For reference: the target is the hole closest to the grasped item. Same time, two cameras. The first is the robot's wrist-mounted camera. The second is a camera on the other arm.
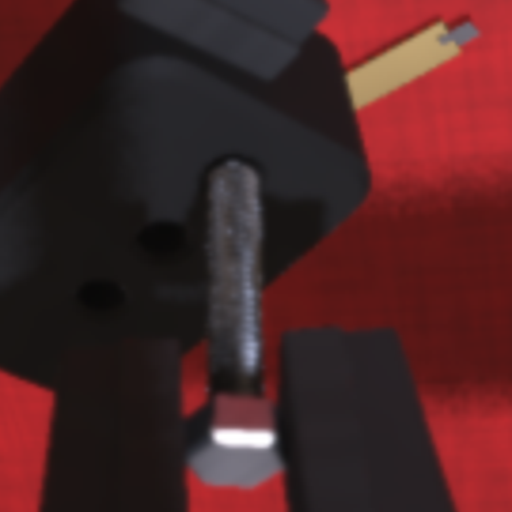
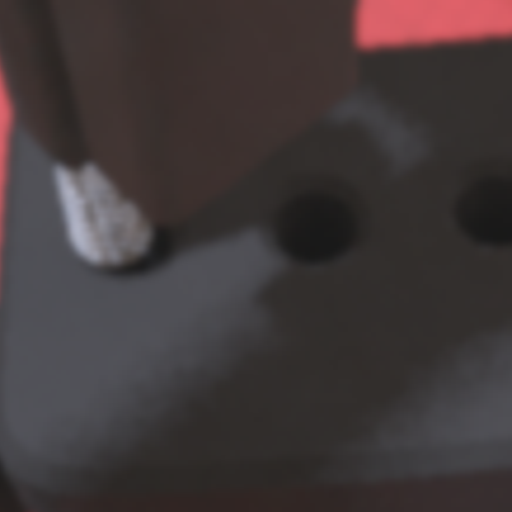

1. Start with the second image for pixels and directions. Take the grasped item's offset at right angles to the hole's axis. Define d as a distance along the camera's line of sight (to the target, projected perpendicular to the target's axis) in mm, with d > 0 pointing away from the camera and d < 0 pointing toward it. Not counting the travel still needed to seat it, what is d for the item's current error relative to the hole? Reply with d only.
-0.6
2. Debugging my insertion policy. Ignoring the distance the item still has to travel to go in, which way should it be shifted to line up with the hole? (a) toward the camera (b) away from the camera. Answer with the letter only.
b
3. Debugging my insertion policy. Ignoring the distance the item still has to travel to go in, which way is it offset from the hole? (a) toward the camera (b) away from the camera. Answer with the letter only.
a
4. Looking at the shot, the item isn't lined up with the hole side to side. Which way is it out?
Left
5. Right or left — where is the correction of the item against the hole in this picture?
Right
